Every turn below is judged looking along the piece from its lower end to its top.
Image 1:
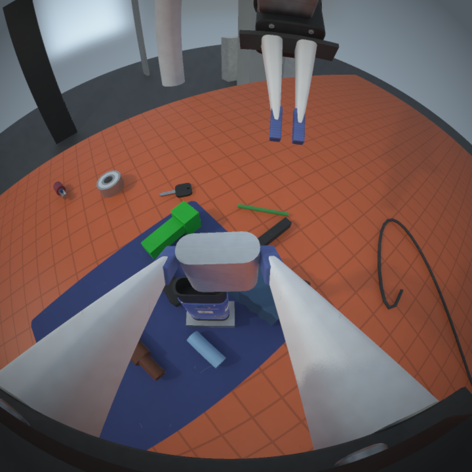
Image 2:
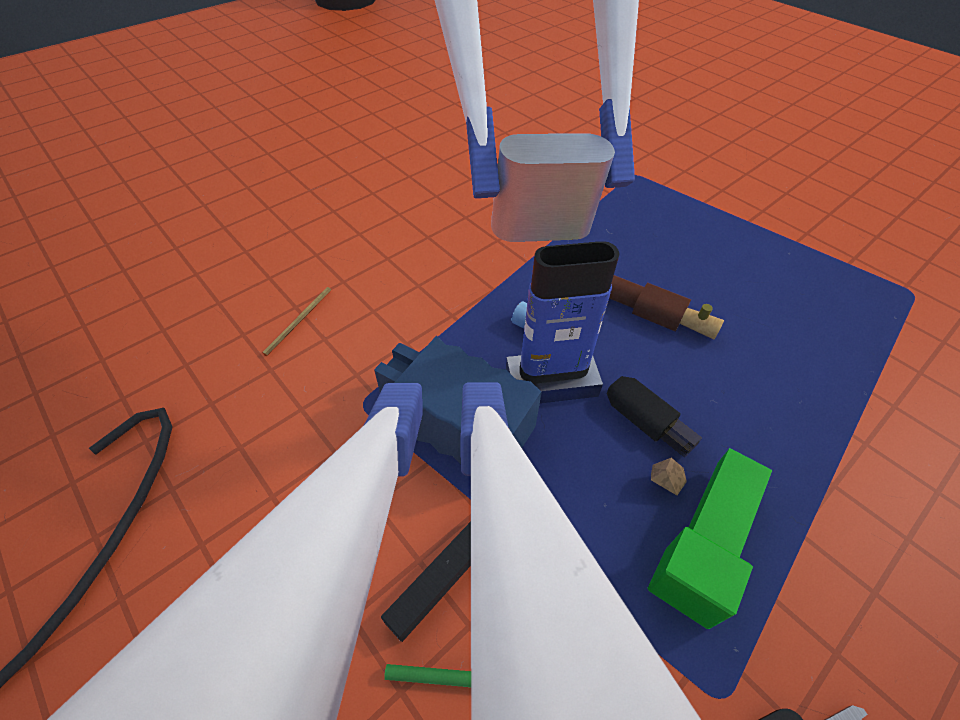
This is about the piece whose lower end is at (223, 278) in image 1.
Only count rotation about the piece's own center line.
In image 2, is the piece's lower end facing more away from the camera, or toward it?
Away
